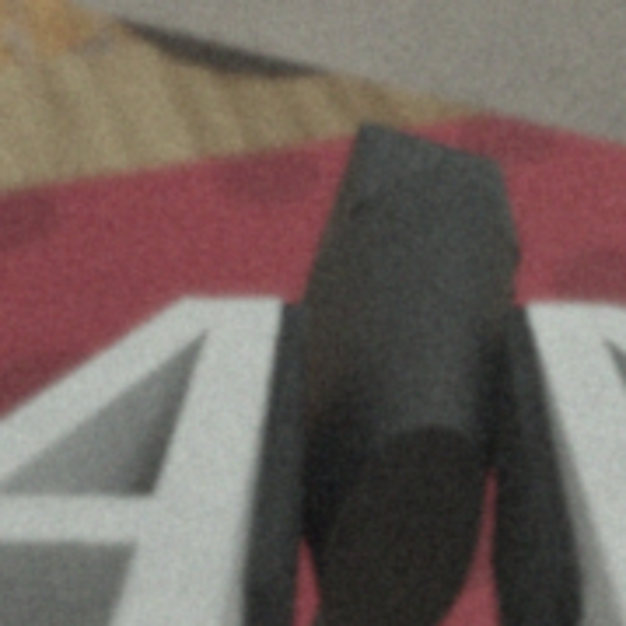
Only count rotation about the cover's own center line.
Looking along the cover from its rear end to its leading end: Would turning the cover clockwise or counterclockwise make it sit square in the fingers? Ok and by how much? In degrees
counterclockwise, 16°
